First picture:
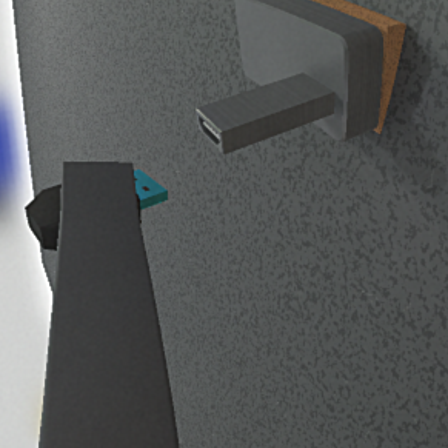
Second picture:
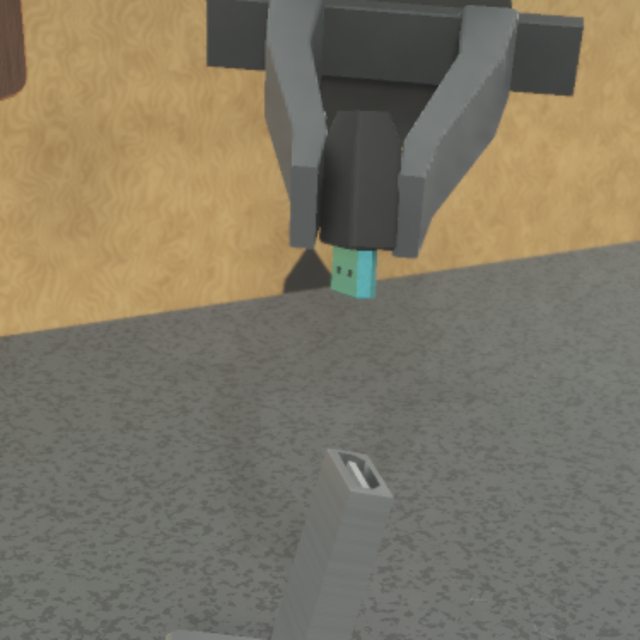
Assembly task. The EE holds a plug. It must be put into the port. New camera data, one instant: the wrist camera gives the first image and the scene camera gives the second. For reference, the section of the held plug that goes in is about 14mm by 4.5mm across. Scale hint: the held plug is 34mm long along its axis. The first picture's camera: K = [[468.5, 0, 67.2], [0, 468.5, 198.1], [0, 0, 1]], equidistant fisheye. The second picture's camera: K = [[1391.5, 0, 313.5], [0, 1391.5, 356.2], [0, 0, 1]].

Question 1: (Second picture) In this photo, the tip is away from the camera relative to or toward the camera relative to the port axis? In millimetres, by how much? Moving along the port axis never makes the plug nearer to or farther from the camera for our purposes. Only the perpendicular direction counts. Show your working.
The second picture: tip at (354, 294), port at (360, 470)
The first picture: tip at (153, 186), port at (208, 130)
Let g be the gap along the axis, d the offset away from the second picture's camera, and s the offset to the right in the second picture
s ≈ -10.1 mm
In the second picture it looks 31.1 mm out along the axis: 0.93 g + 0.36 d + 0.01 s = 31.1
In the first picture it looks 8.9 mm across the axis (down is positive): 0.81 d + 0.59 s = 8.9
Solving: g = 26.4 mm, d = 18.3 mm
Final answer: away, 18.3 mm
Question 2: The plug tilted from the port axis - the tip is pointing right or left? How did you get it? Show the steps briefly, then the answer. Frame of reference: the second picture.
Tip at (354, 294)
30 mm back along its center line: (362, 132)
If it were straight, that would be at (399, 139)
The difference has a component of 38.6 px left
At about 5.5 px/mm, that's 38.6 / 5.5 = 7.0 mm
Its tail end leans asin(7.0 / 30) = 13° that way, so its tip points right
Final answer: right
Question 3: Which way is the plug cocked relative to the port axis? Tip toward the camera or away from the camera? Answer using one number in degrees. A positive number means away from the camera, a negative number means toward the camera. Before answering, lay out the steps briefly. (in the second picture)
If it were straight, the plug would be seen about 76° from end-on
It's seen about 84° from end-on
Its tail end leans 84 - 76 = 8° away from the camera, so its tip points toward the camera
Final answer: -8
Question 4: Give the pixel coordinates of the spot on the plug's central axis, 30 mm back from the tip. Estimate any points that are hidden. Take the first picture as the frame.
(48, 223)
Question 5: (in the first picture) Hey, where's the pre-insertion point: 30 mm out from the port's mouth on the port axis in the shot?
(120, 162)
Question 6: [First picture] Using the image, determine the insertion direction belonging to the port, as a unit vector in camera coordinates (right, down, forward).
[0.94, -0.34, 0.01]
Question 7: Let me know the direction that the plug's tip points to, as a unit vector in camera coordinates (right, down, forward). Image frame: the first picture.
[0.91, -0.30, 0.27]
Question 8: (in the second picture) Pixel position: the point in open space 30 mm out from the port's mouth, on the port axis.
(407, 315)
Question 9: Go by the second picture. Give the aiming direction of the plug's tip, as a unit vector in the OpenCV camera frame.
[-0.04, 0.99, 0.15]
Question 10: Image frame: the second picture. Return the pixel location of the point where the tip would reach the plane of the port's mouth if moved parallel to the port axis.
(317, 422)
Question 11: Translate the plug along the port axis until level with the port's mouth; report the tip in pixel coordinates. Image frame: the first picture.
(240, 154)
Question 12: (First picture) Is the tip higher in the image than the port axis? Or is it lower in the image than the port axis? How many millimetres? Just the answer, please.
lower, 9.6 mm
